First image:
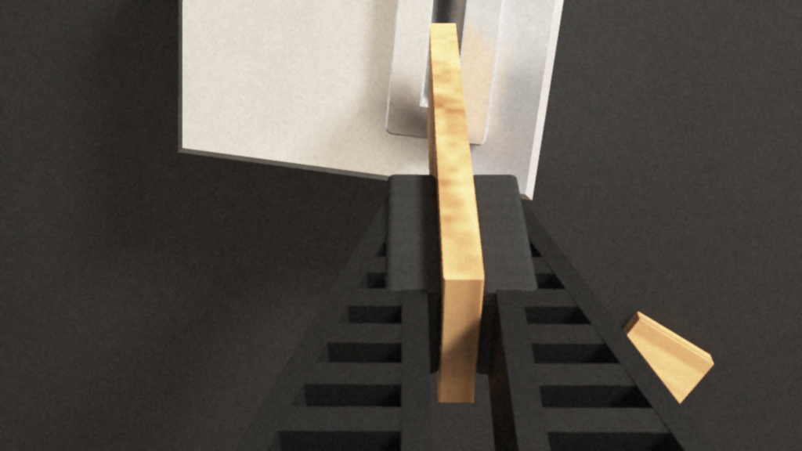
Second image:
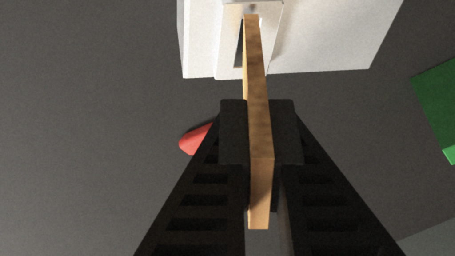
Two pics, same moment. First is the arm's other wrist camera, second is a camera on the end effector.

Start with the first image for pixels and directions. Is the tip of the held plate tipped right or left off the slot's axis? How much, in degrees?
8° left
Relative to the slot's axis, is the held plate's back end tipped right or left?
right
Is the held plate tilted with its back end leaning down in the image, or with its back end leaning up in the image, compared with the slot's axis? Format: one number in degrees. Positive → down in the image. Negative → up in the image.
19
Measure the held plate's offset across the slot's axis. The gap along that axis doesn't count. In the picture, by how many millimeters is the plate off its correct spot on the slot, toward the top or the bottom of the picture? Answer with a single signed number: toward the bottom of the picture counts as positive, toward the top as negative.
+5.3 mm
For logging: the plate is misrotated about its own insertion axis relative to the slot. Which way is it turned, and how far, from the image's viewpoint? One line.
counterclockwise 4 degrees
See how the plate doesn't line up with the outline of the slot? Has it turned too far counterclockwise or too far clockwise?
counterclockwise
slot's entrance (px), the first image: (444, 46)
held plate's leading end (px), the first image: (440, 77)
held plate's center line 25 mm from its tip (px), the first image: (445, 147)
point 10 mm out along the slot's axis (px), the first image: (439, 52)
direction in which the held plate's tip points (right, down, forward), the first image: [0.00, -0.61, 0.79]
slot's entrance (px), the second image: (246, 44)
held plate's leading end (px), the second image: (250, 44)
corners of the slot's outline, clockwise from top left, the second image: (241, 19), (260, 19), (251, 66), (234, 67)
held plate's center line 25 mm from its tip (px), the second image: (252, 84)
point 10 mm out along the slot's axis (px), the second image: (251, 65)
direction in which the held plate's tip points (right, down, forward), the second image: [0.00, -0.61, 0.79]
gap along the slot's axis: 5.0 mm
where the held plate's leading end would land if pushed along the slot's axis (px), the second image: (247, 33)
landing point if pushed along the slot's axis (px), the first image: (443, 73)
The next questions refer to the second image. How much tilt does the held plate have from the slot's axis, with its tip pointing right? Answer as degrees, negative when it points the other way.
4
